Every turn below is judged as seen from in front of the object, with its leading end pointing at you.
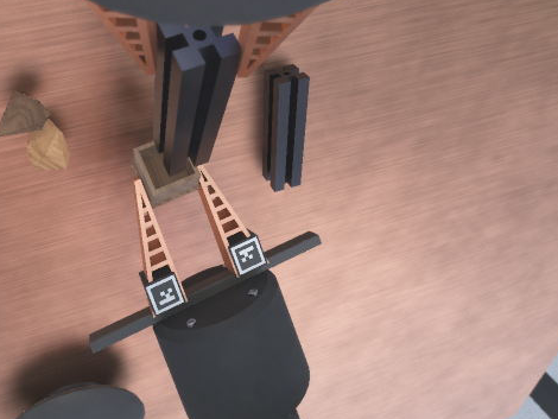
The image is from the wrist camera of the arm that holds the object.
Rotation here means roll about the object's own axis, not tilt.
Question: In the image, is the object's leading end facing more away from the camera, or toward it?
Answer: away
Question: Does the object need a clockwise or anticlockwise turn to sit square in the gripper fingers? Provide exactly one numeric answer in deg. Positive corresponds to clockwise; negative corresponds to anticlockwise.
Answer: -26.3
